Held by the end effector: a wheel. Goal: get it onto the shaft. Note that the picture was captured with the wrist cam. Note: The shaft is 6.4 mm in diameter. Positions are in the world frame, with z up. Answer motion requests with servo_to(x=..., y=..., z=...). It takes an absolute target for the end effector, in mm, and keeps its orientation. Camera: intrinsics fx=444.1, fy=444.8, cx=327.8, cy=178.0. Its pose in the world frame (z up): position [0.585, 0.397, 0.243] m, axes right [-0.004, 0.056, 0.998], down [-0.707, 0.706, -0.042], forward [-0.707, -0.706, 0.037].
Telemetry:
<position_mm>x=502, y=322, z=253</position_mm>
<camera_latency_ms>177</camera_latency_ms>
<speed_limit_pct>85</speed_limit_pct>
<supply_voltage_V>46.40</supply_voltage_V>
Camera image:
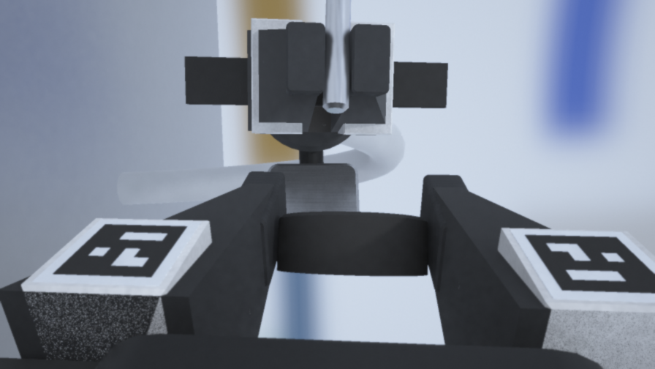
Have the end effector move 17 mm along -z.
servo_to(x=502, y=322, z=236)

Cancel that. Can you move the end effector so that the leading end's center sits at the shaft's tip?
servo_to(x=517, y=301, z=250)

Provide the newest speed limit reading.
85%
